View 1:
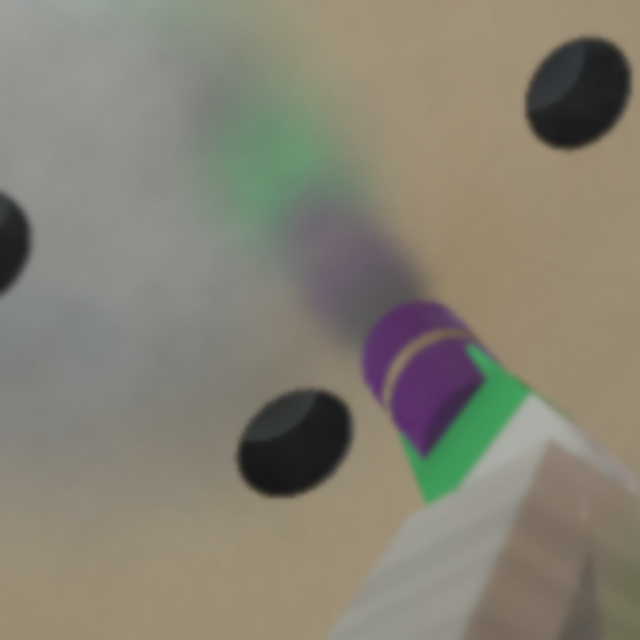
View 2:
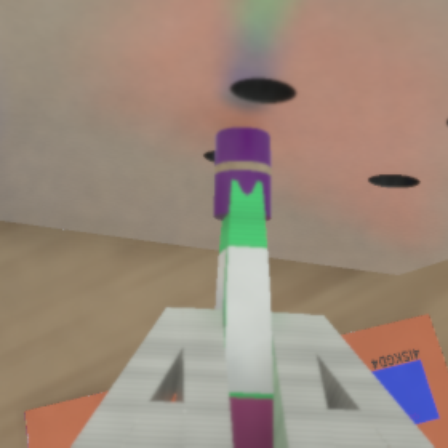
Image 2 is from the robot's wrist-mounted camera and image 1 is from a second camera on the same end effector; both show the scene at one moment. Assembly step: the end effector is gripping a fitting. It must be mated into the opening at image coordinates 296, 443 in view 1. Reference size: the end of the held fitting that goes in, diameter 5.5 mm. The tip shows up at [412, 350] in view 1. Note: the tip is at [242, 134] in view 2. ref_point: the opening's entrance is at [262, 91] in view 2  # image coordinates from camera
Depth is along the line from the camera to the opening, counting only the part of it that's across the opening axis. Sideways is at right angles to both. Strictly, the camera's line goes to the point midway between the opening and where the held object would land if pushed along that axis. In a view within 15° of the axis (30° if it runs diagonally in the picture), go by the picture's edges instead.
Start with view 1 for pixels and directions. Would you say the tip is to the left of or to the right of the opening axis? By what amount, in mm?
7.1 mm right
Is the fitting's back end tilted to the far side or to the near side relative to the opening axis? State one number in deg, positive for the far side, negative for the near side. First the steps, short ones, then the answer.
Tip at [412, 350]
10 mm back along its center line: [497, 457]
If it were straight, that would be at [504, 471]
The difference has a component of 14.8 px to the near side
At about 17.41 px/mm, that's 14.8 / 17.41 = 0.9 mm
Its back end leans asin(0.9 / 10) = 5° that way, so its tip points to the far side
Answer: -5
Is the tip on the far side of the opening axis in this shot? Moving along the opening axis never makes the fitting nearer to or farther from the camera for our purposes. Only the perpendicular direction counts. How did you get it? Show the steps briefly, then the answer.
View 1: tip at [412, 350], opening at [296, 443]
View 2: tip at [242, 134], opening at [262, 91]
Let g be the gap along the axis, d the offset away from view 1's camera, and s the offset to the right in view 1
s ≈ 7.1 mm
In view 1 it looks -0.6 mm out along the axis: 0.64 g + 0.77 d - 0.05 s = -0.6
In view 2 it looks 4.5 mm out along the axis: 0.92 g - 0.19 d + 0.34 s = 4.5
Solving: g = 1.9 mm, d = -1.9 mm
Answer: no
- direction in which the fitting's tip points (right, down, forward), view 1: [-0.38, -0.21, 0.90]
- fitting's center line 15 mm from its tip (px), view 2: [241, 291]
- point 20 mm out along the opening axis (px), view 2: [246, 322]
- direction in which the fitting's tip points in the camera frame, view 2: [0.05, -0.92, 0.38]
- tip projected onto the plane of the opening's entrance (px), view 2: [244, 117]
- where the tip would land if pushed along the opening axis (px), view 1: [398, 331]
